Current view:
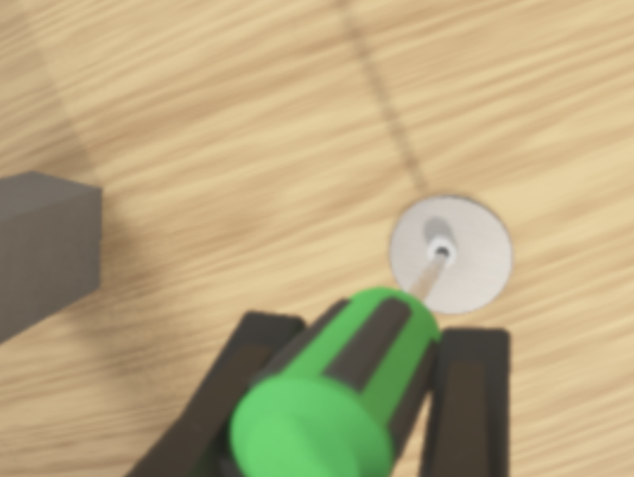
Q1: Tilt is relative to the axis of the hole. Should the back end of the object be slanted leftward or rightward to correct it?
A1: It should be slanted rightward.

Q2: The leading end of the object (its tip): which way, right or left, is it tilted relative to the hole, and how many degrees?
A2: Right, 4.6°

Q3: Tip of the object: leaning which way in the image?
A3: Right
